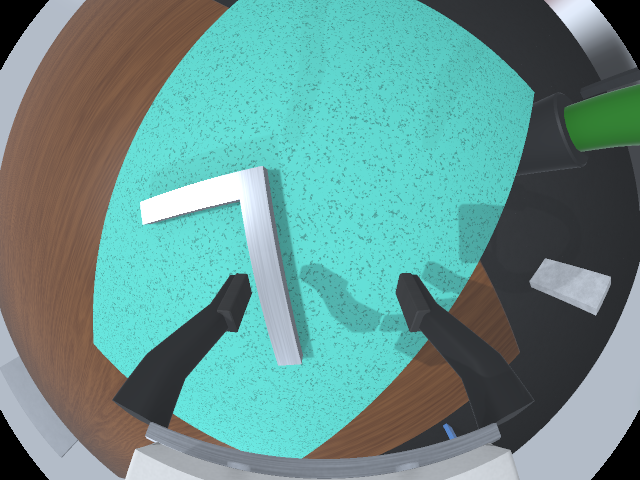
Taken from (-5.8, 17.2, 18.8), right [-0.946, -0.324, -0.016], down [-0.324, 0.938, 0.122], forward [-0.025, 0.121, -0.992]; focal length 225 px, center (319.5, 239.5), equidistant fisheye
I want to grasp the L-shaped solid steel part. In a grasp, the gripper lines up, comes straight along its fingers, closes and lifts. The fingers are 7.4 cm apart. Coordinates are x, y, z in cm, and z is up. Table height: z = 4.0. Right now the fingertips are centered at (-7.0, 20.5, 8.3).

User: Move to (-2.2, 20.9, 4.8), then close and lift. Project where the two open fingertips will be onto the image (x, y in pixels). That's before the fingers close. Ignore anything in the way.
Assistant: (203, 248) and (308, 248)

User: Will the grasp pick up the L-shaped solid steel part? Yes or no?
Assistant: Yes
